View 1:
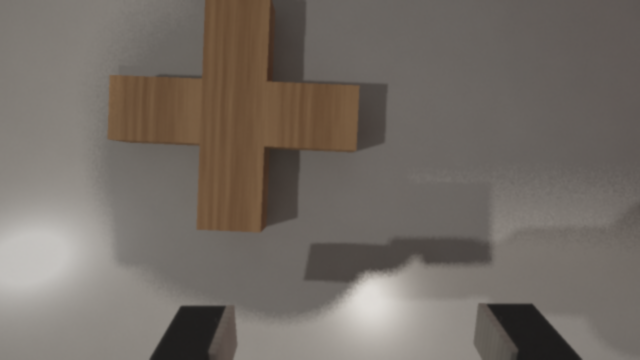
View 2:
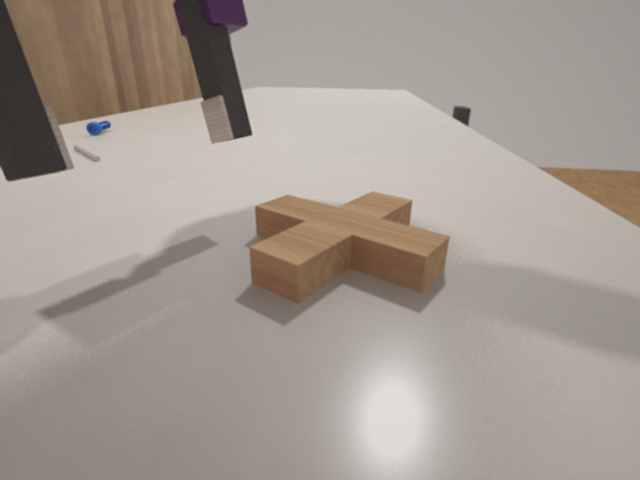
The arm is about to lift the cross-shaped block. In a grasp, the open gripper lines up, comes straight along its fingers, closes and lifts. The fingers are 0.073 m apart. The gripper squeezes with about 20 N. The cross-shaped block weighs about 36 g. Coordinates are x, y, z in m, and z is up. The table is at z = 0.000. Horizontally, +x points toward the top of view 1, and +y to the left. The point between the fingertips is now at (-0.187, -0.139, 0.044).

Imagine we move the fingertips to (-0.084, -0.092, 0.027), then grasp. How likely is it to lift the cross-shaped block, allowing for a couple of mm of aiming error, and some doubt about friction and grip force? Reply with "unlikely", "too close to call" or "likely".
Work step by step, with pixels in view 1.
Open fingertips: (108, 10) and (321, 8)
Their height above the table: 0.027 m
Way in: clear.
Between the pads: nothing. They close 0.010 m short of it.
Answer: unlikely

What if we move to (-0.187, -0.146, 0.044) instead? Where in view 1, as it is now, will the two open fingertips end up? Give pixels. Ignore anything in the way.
(260, 325) and (498, 323)

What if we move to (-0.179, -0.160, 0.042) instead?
(304, 297) and (539, 295)

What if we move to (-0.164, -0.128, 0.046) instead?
(197, 254) and (441, 252)

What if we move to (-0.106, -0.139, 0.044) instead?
(235, 60) and (477, 57)
